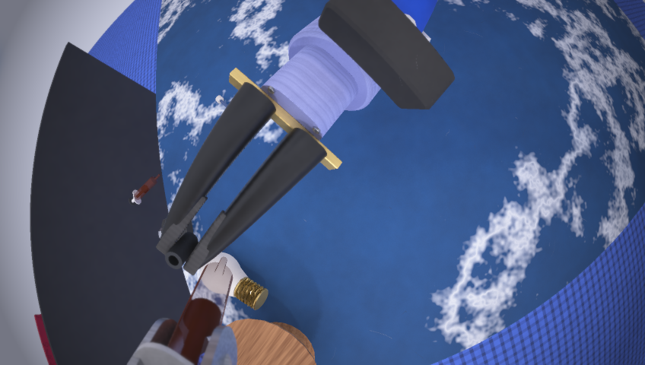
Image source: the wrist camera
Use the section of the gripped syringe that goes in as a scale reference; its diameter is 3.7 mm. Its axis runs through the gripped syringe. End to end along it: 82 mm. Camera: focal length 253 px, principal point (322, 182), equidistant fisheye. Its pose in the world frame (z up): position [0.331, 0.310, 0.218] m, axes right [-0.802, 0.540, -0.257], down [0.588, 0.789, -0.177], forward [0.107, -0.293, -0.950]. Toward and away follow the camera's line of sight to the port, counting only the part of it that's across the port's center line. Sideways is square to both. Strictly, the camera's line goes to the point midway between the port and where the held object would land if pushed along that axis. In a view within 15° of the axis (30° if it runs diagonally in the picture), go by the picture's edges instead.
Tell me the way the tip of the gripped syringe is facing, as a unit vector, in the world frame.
[0.16, -0.51, -0.85]
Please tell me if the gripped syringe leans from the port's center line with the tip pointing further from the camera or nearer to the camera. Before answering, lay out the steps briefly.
Tip at (224, 259)
50 mm back along its center line: (196, 336)
If it were straight, that would be at (182, 345)
The difference has a component of 13.5 px nearer to the camera
At about 1.76 px/mm, that's 13.5 / 1.76 = 7.7 mm
Its back end leans asin(7.7 / 50) = 9° that way, so its tip points further from the camera
Answer: Further
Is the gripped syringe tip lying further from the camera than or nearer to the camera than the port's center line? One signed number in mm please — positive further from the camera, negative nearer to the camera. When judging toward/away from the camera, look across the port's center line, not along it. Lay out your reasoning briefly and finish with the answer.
Tip at (224, 259), port at (173, 260)
Gap along the axis ≈ 8.4 mm
Pushed straight in, it lands at (228, 250)
Its miss has a component of 41.3 px nearer to the camera
Scale that way ≈ 1.49 px/mm
Offset = 41.3 / 1.49 = 27.7 mm
Answer: -27.7
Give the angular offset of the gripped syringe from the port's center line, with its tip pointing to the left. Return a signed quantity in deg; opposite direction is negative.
1
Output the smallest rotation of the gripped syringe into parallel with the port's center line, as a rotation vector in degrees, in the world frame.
[-1, 8, -5]
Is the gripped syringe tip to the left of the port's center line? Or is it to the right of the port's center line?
Right
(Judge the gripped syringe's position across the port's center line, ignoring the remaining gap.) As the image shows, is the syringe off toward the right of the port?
Yes
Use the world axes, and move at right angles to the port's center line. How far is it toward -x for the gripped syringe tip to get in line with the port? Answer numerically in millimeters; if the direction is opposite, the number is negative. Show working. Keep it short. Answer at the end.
Move to the right ≈ -20.0 mm, along [-0.23, 0.83, -0.51]
Move further from the camera ≈ 27.8 mm, along [0.97, 0.19, -0.12]
x: -20.0 × -0.23 + 27.8 × 0.97 = 31.6 mm
Answer: -31.6
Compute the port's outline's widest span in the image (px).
12 px
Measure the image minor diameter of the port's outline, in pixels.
8 px
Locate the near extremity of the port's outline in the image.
(175, 257)
